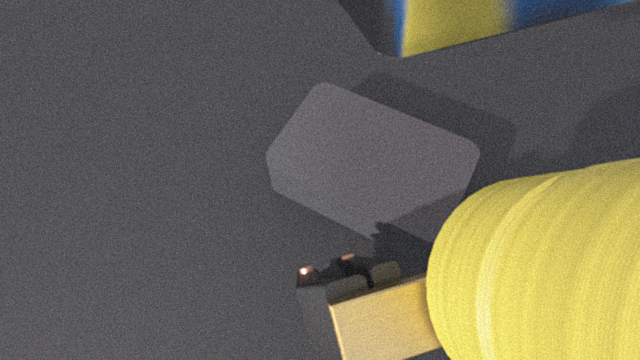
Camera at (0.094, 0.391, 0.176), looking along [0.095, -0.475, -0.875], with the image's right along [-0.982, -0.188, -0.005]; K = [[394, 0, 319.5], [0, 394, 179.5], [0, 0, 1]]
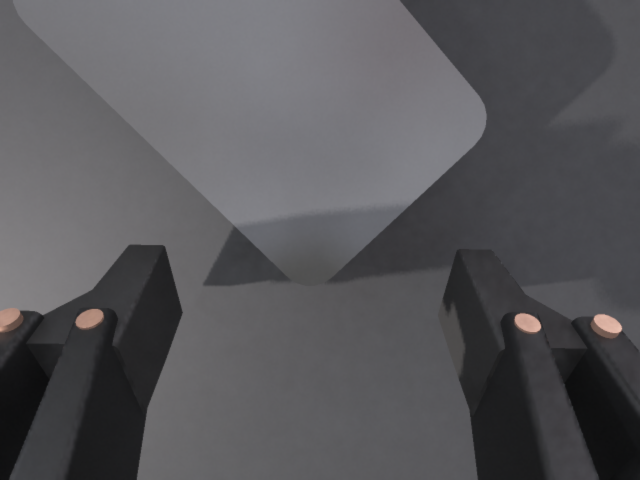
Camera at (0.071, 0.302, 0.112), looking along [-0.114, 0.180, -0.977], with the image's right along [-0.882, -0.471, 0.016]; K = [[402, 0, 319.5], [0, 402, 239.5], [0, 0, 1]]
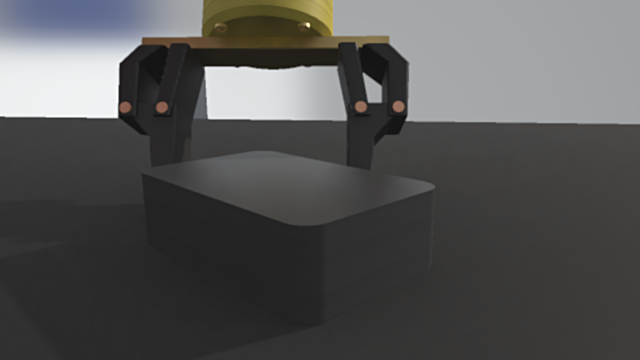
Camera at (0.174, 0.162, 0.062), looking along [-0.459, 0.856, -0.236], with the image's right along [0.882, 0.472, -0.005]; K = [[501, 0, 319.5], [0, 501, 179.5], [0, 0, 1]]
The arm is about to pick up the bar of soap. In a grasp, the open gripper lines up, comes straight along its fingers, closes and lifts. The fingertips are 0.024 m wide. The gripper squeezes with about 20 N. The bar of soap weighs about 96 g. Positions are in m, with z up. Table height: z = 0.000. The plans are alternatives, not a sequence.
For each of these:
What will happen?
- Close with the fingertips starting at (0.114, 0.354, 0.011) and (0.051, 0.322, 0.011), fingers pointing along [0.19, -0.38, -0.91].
A finger hits the bar of soap on the way in.
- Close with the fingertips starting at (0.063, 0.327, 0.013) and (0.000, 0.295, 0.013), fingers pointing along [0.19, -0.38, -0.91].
A finger hits the bar of soap on the way in.
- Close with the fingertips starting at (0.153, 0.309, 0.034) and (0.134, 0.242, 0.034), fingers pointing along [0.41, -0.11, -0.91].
The fingers miss it, and close on air.
